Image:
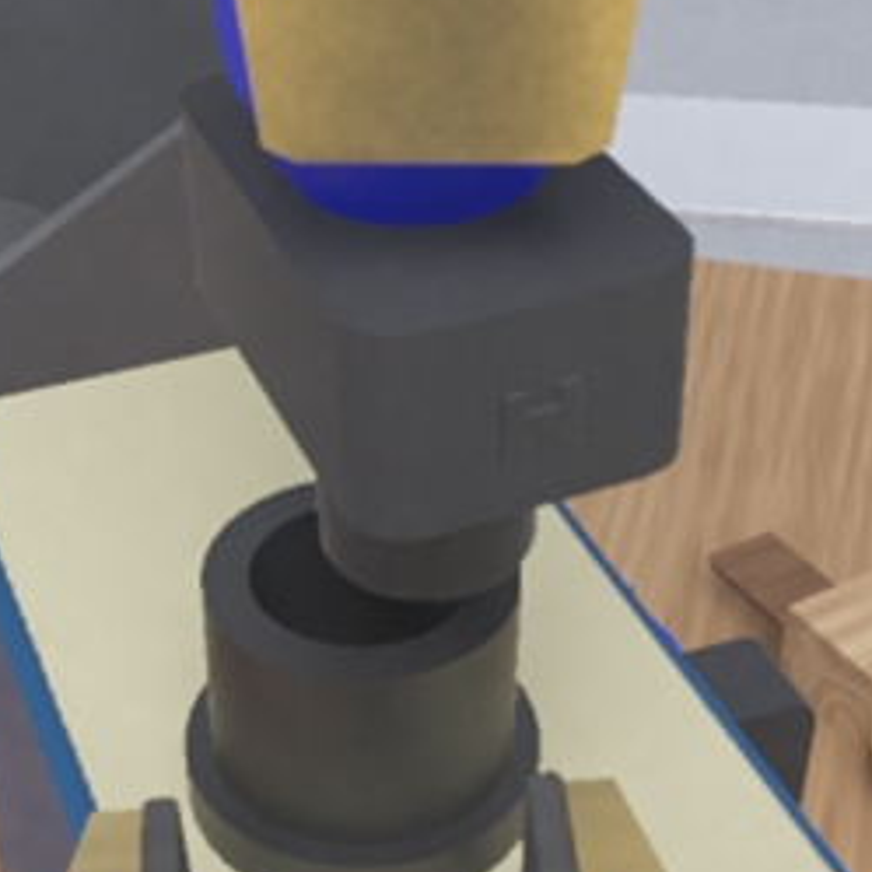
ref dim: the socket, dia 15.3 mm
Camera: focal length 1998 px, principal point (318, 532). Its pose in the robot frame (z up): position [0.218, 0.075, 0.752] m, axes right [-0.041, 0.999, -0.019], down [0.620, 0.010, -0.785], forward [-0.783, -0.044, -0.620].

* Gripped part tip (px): (428, 534)
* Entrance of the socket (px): (360, 571)
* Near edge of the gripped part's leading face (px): (429, 601)
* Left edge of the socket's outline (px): (248, 571)
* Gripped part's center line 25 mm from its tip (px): (419, 200)
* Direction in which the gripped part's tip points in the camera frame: [0.05, 0.78, 0.62]
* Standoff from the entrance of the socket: 0.003 m
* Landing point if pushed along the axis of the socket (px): (427, 574)
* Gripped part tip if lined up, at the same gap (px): (360, 531)
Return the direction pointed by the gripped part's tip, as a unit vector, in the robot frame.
[0.00, 0.04, -1.00]
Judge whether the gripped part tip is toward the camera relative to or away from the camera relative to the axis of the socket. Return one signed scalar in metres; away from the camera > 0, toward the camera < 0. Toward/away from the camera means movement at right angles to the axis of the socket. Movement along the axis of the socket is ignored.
0.000
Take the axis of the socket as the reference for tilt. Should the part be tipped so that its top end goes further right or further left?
right
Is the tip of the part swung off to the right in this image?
Yes.
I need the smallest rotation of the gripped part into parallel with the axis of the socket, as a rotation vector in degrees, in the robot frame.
[-2, 0, 0]
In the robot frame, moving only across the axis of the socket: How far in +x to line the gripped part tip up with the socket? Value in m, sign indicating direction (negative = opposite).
0.000
